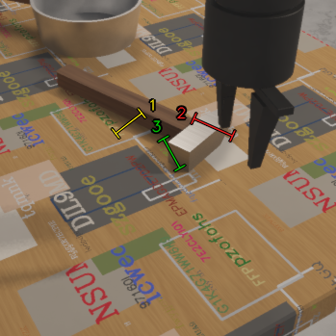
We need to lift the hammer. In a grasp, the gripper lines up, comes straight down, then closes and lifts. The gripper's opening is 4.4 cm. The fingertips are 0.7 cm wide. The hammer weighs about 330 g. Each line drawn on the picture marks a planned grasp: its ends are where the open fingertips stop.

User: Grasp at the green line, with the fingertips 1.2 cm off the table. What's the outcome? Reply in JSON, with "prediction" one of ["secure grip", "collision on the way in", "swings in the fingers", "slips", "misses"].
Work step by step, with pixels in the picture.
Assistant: Open fingertips: [163, 138] and [179, 168]
Way in: clear.
The fingers overlap it by 1.1 cm from their tips.
They meet a corner or a slope.
That's too steep for friction to hold.
Answer: {"prediction": "slips"}
